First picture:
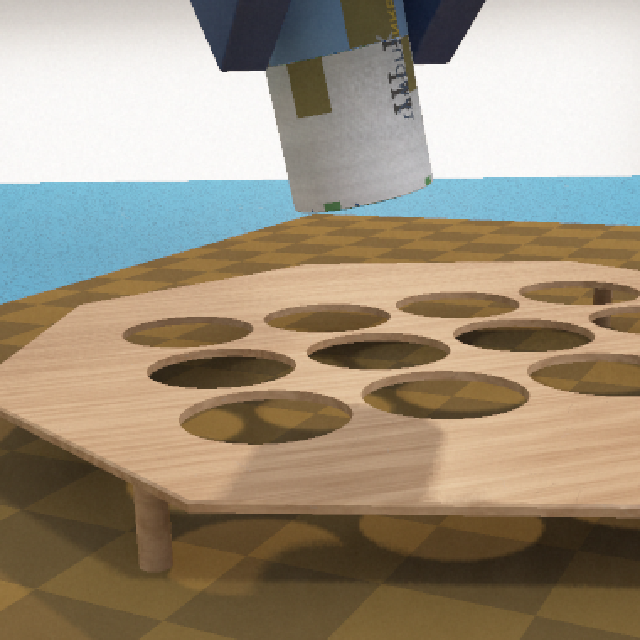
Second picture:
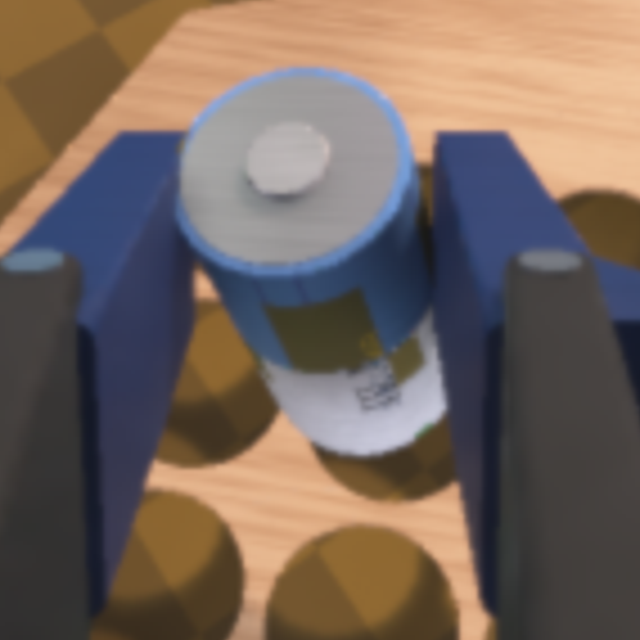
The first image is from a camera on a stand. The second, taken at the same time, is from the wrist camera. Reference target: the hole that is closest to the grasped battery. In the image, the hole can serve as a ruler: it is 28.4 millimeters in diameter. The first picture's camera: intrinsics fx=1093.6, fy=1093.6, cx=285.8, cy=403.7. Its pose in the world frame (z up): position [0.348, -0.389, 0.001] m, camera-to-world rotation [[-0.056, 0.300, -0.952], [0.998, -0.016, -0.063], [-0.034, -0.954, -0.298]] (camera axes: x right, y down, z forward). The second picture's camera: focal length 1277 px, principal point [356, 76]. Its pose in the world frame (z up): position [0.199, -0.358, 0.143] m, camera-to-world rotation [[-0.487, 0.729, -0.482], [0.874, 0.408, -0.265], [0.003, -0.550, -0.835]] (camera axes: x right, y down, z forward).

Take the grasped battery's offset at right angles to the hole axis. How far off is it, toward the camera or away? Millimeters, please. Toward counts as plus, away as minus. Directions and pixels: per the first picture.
+5.4 mm

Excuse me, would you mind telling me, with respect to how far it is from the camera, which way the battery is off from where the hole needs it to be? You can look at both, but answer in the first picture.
Too near the camera

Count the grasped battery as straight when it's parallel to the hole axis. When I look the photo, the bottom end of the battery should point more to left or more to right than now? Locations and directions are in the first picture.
left

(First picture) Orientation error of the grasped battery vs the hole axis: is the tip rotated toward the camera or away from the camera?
away

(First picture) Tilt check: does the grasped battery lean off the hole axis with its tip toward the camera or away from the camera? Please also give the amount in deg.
2.2° away
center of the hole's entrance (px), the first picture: [378, 350]
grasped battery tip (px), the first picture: [363, 195]
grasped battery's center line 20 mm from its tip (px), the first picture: [342, 85]
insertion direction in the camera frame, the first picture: [0.03, 0.95, 0.30]
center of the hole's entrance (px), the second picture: [394, 411]
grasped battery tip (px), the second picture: [366, 361]
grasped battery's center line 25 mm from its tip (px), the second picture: [332, 275]
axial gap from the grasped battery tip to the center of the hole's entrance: 30.9 mm
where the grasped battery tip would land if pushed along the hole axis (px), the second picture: [364, 433]
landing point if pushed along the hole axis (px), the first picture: [365, 357]

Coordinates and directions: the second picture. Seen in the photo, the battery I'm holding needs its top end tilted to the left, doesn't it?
No

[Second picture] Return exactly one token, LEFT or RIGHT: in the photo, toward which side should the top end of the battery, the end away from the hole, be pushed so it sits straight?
RIGHT
